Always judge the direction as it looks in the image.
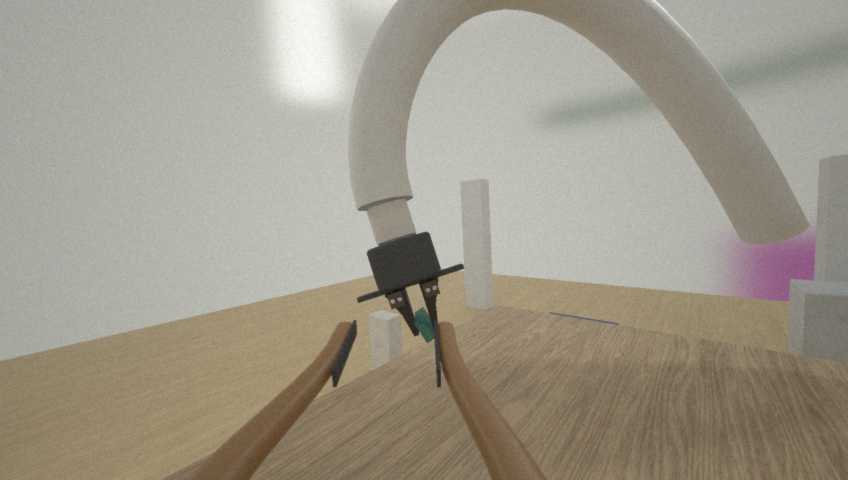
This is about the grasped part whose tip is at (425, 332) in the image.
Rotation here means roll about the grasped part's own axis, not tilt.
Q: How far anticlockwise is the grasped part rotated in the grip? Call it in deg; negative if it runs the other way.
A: 16.4
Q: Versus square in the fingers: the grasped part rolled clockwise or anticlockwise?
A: Anticlockwise
